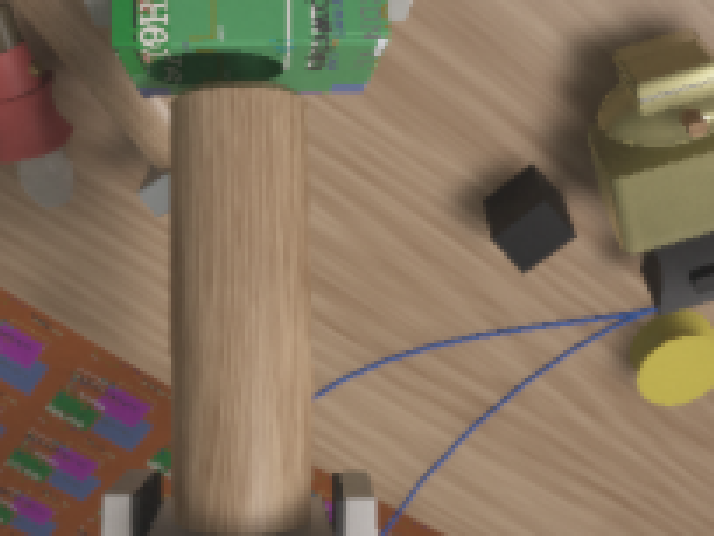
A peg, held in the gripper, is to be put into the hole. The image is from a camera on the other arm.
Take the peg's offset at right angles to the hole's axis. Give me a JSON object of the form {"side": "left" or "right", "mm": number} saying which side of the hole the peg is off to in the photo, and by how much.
{"side": "right", "mm": 4}
